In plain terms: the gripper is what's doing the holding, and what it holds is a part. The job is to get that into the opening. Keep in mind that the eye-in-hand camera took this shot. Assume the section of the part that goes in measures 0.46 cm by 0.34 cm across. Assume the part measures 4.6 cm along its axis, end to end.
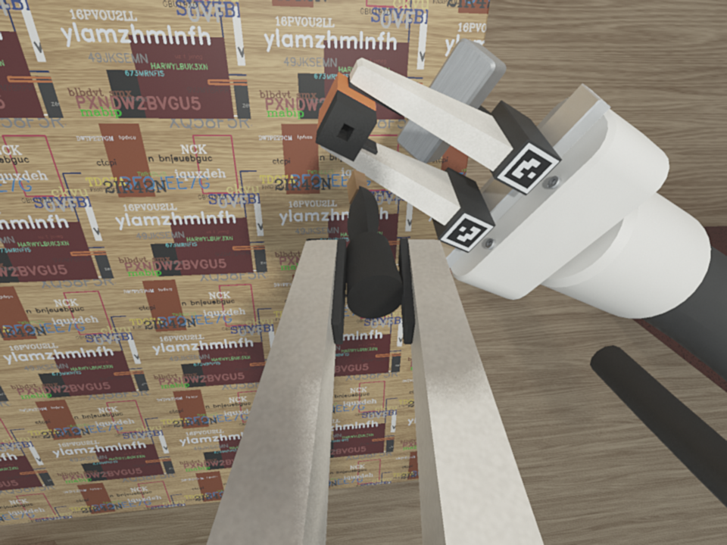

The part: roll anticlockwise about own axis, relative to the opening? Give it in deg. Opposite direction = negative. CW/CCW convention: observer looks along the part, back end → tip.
3.5
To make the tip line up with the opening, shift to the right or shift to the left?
Left
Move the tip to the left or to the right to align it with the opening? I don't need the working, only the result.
Left
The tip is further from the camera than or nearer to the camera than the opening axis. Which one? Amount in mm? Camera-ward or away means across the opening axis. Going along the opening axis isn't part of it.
Further, 2 mm
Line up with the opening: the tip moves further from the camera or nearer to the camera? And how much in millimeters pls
Nearer, 2 mm
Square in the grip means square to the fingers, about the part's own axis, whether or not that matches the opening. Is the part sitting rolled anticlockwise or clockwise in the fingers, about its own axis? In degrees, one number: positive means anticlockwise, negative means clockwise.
-26.9
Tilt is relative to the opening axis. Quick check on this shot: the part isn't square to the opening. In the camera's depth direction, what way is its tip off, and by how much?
Away from the camera, 4.1°
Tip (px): (355, 178)
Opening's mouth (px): (345, 133)
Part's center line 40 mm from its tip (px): (372, 276)
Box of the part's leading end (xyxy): [346, 168, 364, 187]
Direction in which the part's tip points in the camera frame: [-0.10, -0.66, 0.75]
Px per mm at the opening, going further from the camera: 3.1
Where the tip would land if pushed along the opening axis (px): (354, 138)
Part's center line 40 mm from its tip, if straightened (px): (357, 287)
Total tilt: 5.7°
